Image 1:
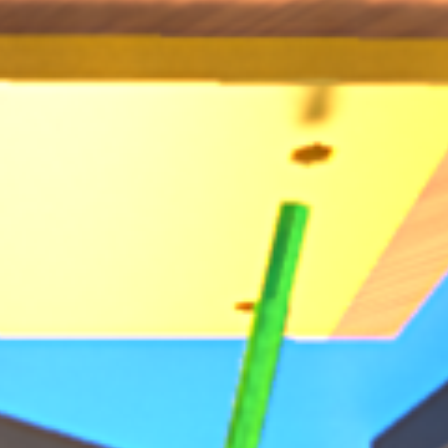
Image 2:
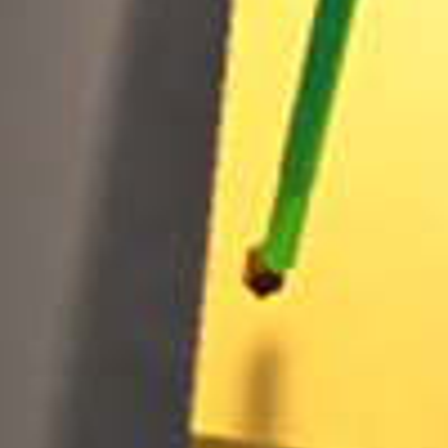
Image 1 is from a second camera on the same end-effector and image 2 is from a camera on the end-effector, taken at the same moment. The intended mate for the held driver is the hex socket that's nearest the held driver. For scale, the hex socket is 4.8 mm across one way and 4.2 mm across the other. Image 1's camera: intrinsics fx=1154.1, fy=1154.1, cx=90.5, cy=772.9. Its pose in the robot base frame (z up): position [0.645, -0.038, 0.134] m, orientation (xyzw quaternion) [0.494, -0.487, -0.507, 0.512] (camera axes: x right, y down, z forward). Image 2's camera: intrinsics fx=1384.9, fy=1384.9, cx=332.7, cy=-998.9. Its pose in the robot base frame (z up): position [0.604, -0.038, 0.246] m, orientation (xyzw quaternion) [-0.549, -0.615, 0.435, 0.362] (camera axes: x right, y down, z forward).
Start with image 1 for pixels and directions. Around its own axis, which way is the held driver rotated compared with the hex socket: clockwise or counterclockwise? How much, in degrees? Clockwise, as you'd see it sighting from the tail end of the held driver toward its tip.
counterclockwise, 1 degree

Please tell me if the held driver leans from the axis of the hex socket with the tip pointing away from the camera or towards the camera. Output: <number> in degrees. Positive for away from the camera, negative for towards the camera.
-8

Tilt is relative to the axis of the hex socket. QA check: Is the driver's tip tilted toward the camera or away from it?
The tip is tilted 8° toward the camera.

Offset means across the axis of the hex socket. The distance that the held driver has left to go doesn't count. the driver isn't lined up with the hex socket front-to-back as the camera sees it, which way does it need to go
back, away from the camera

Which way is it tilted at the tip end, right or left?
right

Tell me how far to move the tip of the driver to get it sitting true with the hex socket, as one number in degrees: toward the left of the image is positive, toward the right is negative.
13°

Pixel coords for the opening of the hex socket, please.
(312, 155)

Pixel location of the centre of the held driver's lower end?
(295, 204)

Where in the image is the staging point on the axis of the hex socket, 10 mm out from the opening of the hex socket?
(311, 250)

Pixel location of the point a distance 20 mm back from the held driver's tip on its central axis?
(252, 398)

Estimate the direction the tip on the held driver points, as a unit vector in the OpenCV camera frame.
[0.20, -0.96, -0.22]

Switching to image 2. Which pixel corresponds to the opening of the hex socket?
(264, 270)

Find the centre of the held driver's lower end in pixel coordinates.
(278, 254)

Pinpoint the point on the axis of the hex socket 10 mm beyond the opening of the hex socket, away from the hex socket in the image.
(259, 210)

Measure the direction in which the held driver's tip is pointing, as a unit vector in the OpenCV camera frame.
[-0.19, 0.96, 0.20]

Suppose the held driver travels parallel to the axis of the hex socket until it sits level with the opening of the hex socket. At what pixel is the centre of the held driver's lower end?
(281, 287)

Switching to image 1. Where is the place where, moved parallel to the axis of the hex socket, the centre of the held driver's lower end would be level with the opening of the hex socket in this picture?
(296, 149)
